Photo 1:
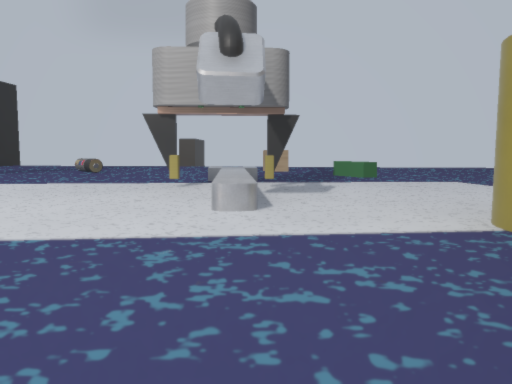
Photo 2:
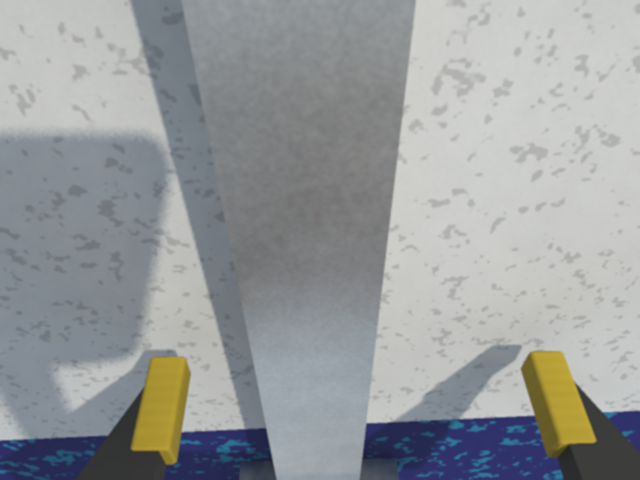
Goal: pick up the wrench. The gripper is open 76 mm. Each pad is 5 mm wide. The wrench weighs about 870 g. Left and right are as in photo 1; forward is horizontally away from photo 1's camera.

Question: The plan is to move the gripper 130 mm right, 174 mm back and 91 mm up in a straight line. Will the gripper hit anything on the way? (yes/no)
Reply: no
